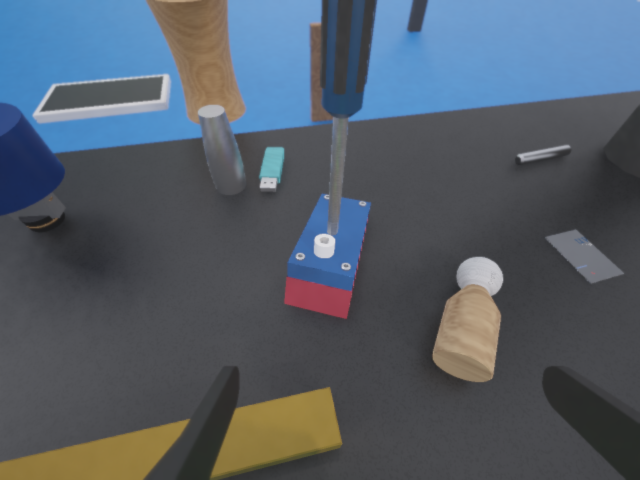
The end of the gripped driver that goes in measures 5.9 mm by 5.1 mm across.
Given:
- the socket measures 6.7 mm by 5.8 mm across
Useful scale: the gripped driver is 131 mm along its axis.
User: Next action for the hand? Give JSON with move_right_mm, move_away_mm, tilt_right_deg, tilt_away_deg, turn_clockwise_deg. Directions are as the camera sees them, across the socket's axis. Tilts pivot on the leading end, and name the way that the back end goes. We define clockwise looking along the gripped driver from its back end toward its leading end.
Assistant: {"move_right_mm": -3.6, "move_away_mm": 0.5, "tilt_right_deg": 2, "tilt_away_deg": 10, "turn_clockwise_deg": 23}
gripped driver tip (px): (332, 232)
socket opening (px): (324, 240)
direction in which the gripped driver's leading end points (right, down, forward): [-0.02, 0.67, 0.75]
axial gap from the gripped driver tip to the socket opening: 6.5 mm
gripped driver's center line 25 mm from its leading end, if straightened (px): (337, 191)
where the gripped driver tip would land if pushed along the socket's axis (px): (331, 241)
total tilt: 10°
